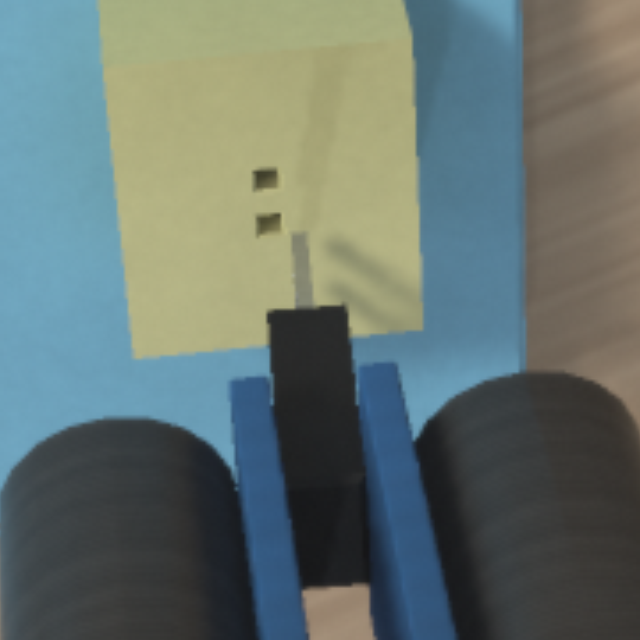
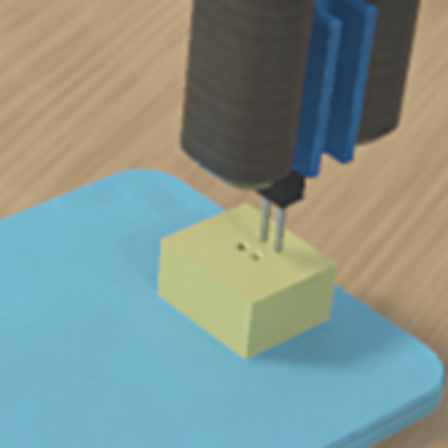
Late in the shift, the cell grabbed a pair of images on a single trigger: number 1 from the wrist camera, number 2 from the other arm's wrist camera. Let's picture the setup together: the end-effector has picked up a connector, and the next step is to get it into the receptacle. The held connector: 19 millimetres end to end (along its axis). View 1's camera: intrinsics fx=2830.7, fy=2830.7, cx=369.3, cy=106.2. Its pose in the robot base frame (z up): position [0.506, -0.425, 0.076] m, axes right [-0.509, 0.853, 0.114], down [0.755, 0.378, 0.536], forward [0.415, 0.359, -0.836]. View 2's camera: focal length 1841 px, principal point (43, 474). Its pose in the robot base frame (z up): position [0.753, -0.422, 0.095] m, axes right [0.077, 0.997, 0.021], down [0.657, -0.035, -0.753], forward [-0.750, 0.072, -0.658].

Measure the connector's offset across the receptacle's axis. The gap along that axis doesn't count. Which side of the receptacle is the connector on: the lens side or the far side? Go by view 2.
the lens side
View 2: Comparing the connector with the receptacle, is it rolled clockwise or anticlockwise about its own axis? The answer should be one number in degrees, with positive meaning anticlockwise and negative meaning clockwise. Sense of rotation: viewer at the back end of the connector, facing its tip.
0
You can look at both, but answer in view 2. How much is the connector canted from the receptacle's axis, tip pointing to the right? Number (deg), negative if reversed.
+1
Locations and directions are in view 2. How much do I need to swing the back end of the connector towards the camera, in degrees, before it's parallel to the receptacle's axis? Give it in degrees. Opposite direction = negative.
-2
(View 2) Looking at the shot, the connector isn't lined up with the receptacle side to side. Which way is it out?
Right
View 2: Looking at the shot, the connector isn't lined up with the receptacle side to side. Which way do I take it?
Left
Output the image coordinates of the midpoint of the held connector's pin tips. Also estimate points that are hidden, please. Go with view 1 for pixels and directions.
(300, 261)
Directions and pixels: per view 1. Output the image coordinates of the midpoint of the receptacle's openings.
(268, 203)
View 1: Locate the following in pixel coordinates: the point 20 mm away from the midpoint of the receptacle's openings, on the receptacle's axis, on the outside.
(310, 479)
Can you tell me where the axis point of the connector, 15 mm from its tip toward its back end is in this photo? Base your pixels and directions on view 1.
(320, 468)
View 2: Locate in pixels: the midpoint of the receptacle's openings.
(249, 251)
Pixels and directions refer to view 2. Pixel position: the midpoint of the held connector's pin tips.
(270, 246)
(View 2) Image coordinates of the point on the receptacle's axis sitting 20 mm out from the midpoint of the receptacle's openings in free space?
(265, 106)
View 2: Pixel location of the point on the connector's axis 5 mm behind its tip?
(273, 212)
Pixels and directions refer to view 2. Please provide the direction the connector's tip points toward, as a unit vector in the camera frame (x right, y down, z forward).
[0.01, 0.74, 0.68]
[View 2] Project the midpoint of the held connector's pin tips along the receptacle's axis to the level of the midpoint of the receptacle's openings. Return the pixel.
(269, 256)
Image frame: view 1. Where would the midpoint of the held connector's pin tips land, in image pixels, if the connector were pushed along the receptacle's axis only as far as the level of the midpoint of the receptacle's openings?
(297, 242)
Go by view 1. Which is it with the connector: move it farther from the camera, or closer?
Move it closer to the camera, 2.4 mm.
